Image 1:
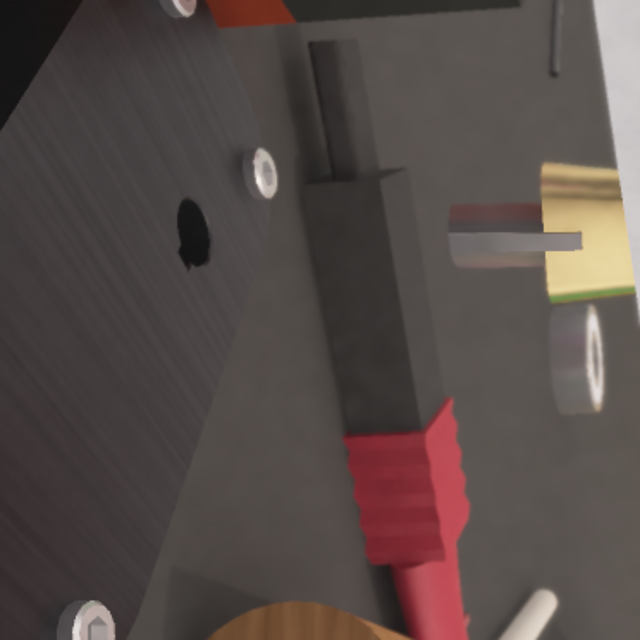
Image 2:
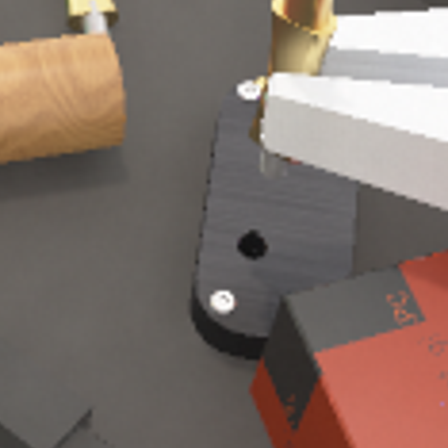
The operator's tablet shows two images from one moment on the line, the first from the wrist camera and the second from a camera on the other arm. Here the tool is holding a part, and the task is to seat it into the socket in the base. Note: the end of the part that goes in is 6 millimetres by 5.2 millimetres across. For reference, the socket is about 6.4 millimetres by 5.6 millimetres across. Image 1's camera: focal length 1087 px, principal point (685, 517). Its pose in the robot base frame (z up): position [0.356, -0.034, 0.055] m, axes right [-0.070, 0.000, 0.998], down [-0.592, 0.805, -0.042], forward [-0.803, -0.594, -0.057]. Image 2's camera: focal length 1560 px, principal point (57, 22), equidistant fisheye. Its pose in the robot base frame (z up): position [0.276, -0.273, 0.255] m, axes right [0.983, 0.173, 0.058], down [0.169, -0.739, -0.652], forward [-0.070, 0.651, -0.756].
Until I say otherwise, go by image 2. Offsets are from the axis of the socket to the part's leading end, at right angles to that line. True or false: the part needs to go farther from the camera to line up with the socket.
False

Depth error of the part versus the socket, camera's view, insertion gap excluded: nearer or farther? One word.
farther

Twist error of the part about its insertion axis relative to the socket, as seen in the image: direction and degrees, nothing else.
clockwise 28°

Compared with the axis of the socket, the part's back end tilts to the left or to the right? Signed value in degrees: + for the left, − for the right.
3

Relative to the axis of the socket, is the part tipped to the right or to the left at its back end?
left
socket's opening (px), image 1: (195, 232)
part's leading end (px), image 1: (455, 235)
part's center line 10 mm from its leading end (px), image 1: (576, 233)
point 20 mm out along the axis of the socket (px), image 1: (428, 219)
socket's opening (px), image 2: (252, 246)
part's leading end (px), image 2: (273, 168)
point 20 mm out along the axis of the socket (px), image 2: (269, 186)
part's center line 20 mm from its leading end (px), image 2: (287, 97)
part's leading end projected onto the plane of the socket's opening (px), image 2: (253, 236)
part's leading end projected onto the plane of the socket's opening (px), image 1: (188, 250)

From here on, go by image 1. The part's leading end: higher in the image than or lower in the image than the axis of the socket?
lower
